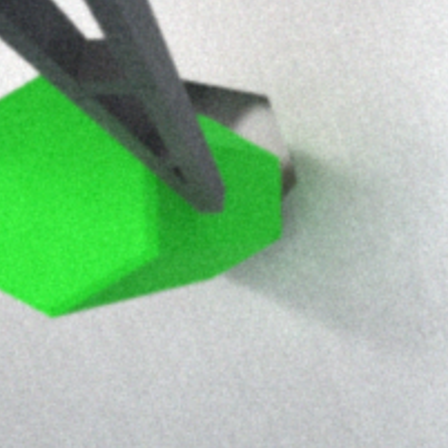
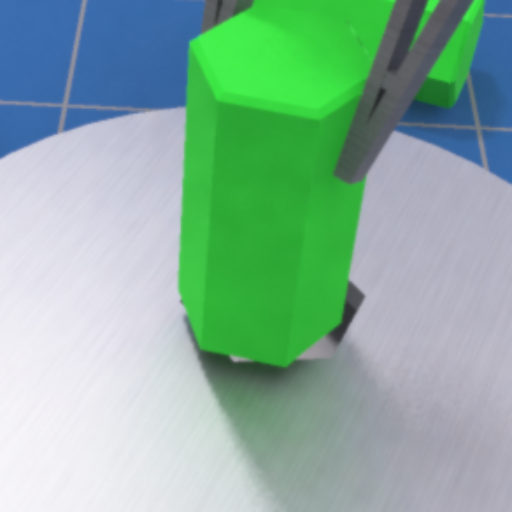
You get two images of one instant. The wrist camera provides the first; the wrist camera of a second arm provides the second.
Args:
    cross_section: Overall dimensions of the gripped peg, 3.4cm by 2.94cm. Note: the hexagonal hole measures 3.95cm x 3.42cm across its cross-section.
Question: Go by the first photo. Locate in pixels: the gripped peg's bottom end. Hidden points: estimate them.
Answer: (213, 198)
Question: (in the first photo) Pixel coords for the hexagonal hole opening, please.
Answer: (208, 164)
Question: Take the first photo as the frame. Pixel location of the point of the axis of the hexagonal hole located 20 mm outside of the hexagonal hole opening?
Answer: (169, 159)
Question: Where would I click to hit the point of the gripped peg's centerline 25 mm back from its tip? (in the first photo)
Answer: (163, 197)
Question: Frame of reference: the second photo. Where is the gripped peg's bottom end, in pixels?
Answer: (258, 309)
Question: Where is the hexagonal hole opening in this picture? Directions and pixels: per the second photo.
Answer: (273, 298)
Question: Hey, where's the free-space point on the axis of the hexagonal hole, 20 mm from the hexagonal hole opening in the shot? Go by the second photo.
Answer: (280, 228)
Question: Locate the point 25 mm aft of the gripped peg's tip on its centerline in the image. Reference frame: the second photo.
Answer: (268, 220)
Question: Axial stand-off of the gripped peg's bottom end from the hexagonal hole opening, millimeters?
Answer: 4 mm
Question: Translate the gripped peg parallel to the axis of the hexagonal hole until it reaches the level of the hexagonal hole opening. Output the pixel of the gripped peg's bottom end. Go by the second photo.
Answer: (256, 322)
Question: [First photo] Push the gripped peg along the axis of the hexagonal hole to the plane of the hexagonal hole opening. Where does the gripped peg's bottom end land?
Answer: (219, 198)
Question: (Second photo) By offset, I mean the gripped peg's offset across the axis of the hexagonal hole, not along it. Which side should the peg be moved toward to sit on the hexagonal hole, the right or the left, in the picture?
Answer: right
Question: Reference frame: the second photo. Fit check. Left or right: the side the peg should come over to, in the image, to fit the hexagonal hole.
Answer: Right
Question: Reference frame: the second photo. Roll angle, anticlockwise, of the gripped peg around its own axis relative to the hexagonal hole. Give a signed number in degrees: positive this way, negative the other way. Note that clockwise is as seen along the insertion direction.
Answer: -18
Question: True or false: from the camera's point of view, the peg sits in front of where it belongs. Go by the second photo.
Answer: True
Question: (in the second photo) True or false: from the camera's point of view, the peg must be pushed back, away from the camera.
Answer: True
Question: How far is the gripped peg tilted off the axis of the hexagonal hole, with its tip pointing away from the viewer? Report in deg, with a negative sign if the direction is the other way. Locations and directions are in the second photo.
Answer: 0
